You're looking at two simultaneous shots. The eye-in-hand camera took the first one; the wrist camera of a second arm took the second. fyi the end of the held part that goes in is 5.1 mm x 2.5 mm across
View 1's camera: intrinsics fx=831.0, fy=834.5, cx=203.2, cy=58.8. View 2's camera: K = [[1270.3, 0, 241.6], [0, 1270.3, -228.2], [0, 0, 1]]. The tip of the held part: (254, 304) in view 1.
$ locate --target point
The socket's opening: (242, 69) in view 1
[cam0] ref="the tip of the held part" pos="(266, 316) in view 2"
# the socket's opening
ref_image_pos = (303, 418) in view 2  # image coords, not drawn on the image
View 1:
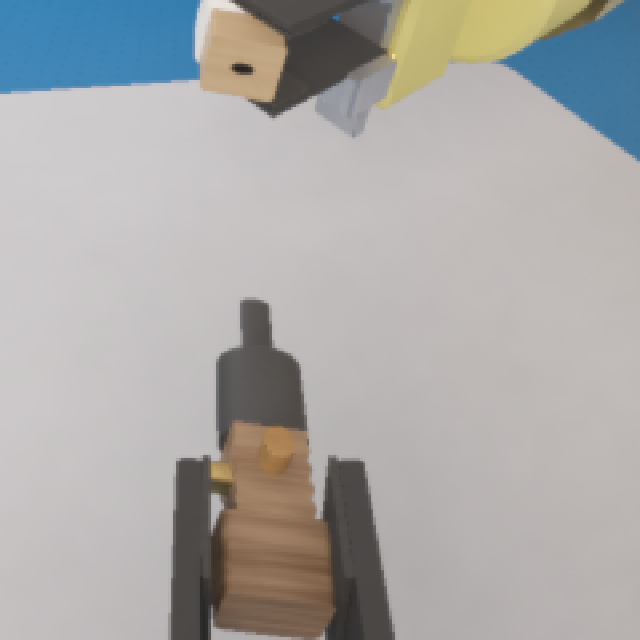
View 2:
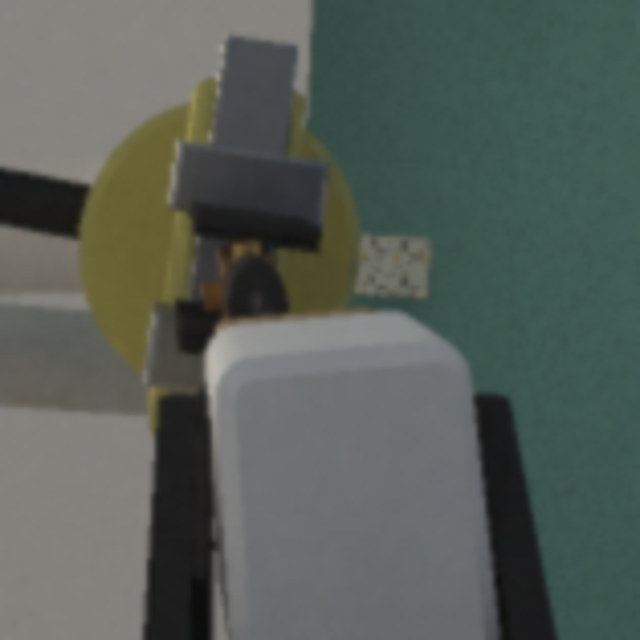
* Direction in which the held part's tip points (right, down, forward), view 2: [0.07, -0.27, -0.96]

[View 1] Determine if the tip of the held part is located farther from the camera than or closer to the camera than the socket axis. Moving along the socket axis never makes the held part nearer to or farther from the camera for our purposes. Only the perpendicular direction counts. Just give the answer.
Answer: Farther

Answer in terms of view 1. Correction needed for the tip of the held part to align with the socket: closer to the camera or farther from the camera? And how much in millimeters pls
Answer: 2.8 mm closer

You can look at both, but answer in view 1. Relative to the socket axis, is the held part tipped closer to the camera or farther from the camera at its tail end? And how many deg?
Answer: 0.1° closer
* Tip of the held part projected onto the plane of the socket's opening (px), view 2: (333, 419)
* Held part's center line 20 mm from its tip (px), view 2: (254, 299)
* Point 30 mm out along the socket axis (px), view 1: (247, 145)
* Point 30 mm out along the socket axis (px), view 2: (272, 362)
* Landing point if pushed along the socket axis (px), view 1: (241, 79)

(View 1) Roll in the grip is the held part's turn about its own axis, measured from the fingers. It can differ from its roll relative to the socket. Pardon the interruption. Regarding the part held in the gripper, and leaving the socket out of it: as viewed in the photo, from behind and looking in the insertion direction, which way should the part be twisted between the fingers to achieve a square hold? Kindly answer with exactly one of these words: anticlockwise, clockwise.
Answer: anticlockwise
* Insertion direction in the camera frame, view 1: [0.01, -0.50, 0.86]
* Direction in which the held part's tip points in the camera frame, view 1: [0.01, -0.50, 0.86]
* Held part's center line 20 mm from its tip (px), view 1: (261, 410)
